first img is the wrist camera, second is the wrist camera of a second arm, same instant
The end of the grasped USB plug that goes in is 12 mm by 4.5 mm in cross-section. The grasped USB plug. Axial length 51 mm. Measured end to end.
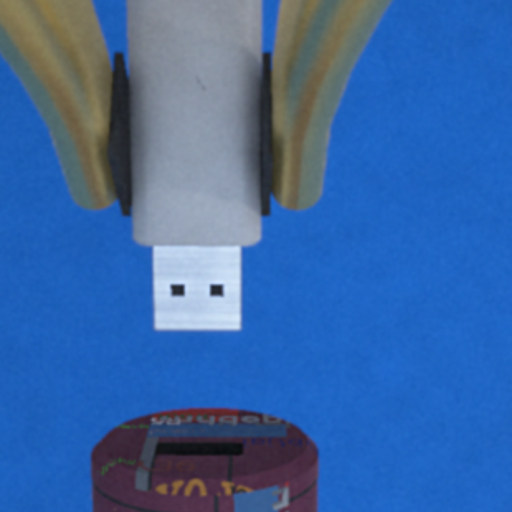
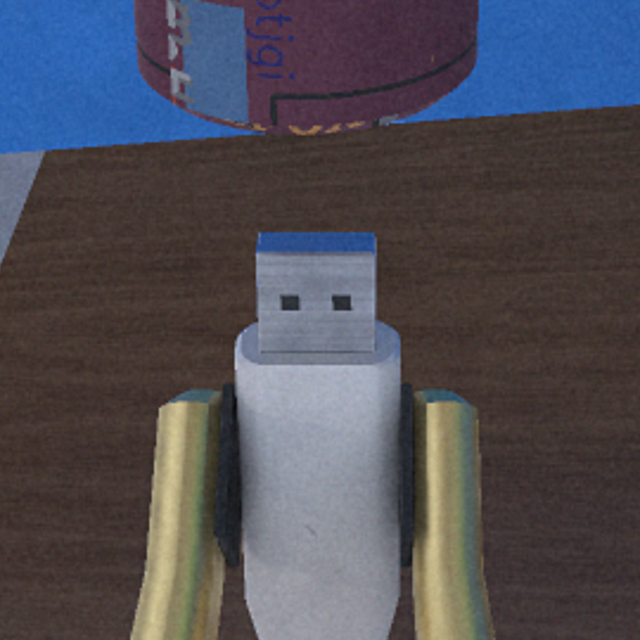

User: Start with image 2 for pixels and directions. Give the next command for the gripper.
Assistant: It's lined up and straight, so guide it straight in.

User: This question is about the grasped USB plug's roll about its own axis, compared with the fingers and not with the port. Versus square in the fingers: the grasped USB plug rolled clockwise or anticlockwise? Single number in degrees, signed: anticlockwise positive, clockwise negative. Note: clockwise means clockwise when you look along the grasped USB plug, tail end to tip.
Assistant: 0
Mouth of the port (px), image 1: (199, 449)
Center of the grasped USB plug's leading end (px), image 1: (198, 327)
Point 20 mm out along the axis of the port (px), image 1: (198, 313)
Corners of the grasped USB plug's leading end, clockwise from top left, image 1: (156, 323), (241, 323), (241, 331), (153, 331)
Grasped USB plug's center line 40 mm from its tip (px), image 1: (194, 27)
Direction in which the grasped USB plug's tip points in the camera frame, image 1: [0.00, 0.97, 0.24]
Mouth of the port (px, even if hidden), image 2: (312, 81)
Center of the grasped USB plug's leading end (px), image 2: (315, 242)
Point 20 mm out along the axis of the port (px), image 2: (316, 259)
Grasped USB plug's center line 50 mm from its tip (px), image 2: (323, 621)
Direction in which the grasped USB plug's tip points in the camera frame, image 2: [0.00, -0.93, -0.37]
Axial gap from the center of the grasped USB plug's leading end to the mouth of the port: 1.80 cm
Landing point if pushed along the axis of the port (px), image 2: (312, 81)
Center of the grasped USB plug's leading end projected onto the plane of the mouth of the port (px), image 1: (199, 449)

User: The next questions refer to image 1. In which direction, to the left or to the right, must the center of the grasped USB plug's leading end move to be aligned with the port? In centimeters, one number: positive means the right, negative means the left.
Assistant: 0.00
